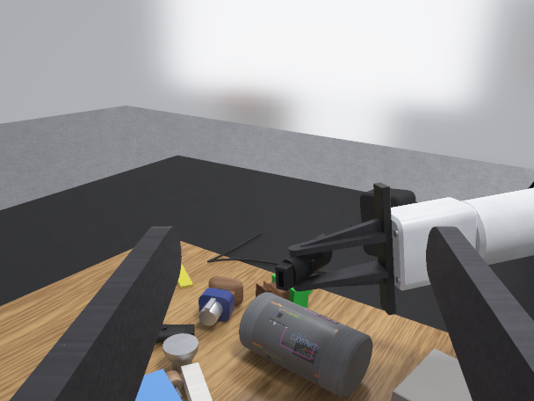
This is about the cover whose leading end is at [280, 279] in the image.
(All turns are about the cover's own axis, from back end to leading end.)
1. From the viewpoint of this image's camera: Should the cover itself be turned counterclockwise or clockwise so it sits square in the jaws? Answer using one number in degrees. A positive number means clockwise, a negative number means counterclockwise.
-4

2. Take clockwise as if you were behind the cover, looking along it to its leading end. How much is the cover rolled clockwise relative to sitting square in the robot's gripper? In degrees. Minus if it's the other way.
-4

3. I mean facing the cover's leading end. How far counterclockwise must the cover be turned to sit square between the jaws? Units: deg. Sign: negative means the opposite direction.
4
